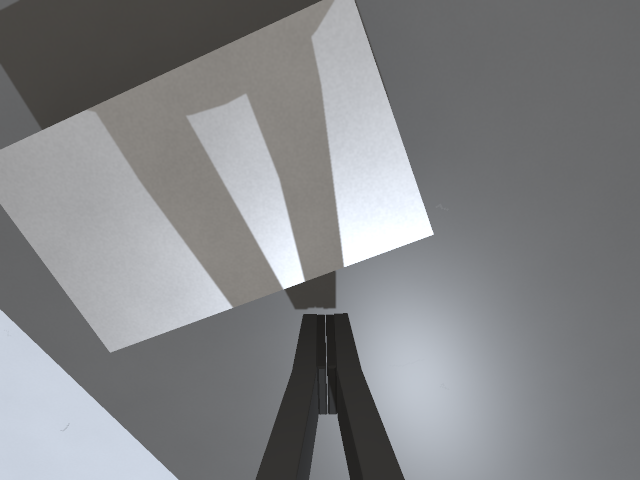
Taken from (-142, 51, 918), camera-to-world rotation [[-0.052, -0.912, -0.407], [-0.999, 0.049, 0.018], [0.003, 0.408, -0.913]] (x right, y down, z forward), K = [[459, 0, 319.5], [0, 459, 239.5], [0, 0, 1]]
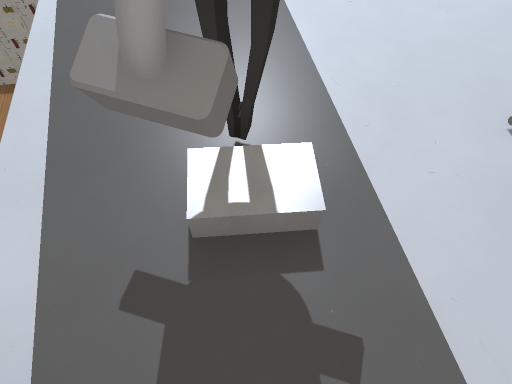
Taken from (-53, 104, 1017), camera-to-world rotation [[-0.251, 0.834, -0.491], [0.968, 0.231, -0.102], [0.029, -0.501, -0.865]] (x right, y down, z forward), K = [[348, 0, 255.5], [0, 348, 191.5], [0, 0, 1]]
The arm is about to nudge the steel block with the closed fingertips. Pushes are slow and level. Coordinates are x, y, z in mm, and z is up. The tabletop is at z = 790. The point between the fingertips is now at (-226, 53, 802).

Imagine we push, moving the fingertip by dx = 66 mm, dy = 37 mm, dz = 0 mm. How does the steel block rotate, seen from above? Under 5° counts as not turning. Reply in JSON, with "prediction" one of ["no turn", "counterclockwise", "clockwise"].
{"prediction": "clockwise"}

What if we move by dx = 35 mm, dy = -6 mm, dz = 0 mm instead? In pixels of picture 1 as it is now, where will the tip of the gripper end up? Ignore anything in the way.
(341, 230)
